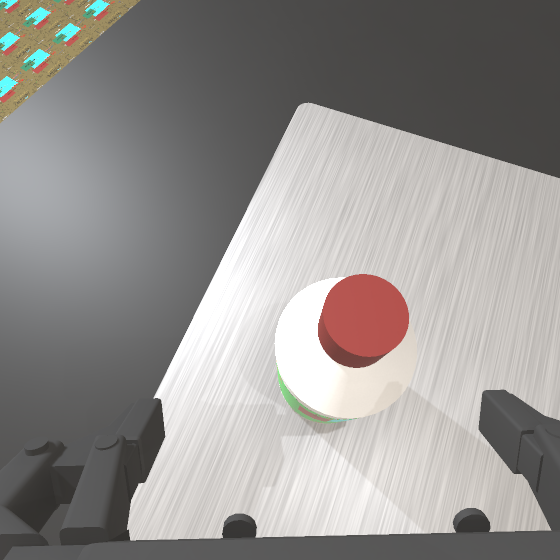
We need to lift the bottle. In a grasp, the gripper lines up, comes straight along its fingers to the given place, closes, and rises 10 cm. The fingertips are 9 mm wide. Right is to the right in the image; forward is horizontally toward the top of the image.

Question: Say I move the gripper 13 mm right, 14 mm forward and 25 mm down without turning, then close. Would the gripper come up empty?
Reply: Yes

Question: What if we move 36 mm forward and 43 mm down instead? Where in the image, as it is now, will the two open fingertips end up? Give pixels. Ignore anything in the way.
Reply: (202, 327) and (415, 322)

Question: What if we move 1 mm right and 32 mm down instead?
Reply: (193, 420) and (440, 414)

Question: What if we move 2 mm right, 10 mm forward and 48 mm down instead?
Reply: (205, 395) and (423, 390)

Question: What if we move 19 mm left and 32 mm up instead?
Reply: (23, 412) and (456, 401)

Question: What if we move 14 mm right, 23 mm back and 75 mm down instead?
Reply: (242, 482) and (443, 477)

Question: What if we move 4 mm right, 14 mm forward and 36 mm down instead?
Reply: (207, 379) and (440, 373)

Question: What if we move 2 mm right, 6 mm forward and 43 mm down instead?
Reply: (202, 406) and (429, 400)

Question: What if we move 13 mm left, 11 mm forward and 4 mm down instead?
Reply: (126, 377) and (421, 370)
